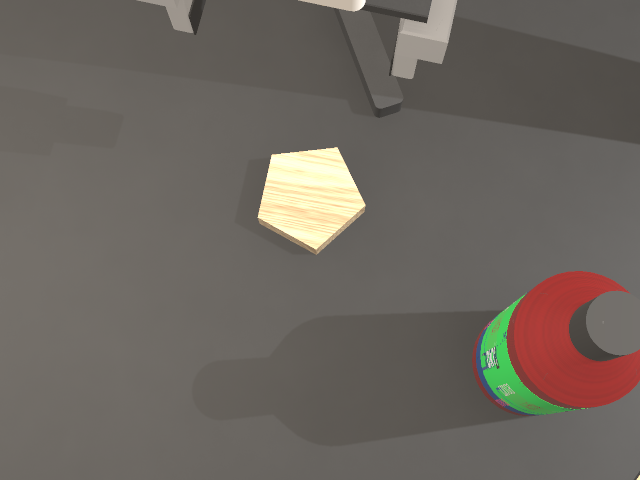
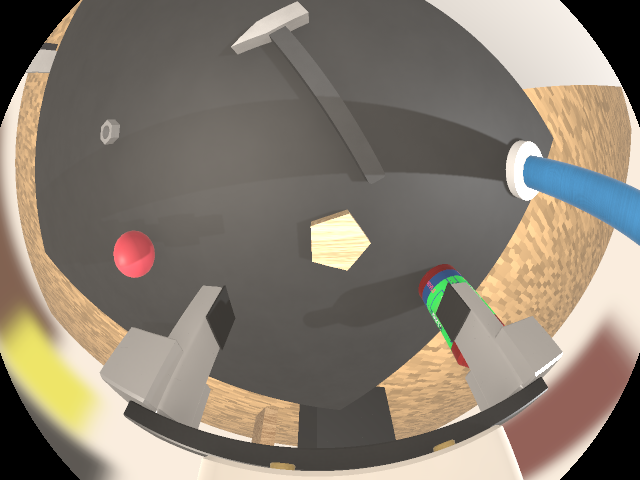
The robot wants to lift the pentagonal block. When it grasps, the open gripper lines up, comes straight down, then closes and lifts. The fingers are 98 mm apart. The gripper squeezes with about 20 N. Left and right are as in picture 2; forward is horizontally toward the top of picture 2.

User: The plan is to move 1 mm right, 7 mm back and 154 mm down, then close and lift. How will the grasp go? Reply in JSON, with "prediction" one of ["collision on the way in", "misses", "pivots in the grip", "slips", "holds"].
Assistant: {"prediction": "slips"}

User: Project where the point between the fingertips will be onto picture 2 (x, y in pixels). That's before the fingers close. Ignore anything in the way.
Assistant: (327, 214)

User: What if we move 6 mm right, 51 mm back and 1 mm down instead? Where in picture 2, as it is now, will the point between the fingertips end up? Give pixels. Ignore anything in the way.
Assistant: (346, 367)

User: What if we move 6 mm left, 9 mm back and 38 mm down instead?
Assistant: (324, 275)

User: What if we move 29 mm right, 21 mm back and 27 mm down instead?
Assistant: (382, 299)

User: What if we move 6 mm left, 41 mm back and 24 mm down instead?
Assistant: (324, 329)

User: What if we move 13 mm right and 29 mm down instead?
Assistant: (360, 269)

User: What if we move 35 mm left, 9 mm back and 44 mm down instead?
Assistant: (277, 270)

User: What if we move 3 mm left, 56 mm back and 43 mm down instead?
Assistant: (328, 323)

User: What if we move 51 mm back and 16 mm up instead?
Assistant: (337, 392)
